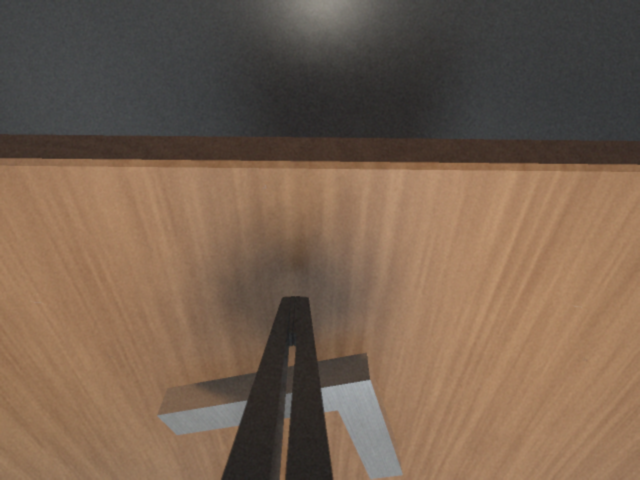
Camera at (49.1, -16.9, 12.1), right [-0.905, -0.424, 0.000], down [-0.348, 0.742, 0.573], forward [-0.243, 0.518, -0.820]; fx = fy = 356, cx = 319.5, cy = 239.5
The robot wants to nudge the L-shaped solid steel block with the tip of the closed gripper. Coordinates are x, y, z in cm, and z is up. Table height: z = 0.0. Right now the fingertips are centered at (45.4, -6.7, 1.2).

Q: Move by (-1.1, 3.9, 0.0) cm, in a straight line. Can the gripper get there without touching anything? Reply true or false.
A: true

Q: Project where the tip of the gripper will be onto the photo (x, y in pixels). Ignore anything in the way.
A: (286, 360)

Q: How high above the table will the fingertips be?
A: 1.2 cm

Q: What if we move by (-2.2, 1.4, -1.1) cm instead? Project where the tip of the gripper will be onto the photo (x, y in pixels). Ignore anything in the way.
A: (328, 318)
